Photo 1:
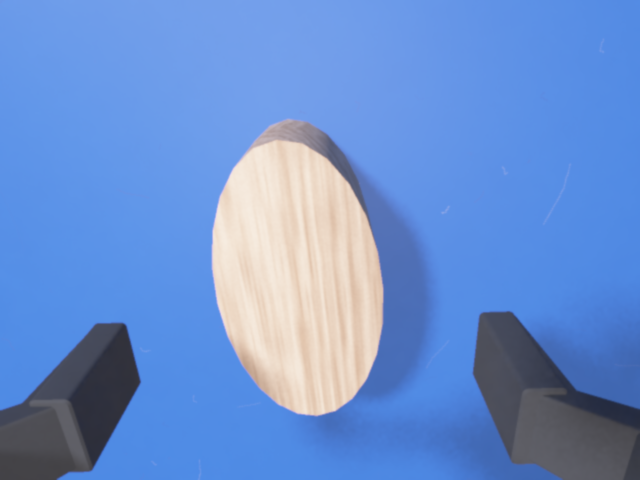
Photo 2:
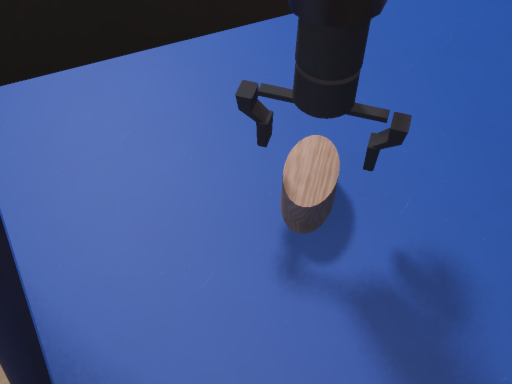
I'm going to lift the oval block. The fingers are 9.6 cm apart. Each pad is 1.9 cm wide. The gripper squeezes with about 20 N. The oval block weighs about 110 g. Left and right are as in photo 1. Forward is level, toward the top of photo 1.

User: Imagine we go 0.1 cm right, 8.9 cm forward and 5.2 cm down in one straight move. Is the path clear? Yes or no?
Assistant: Yes
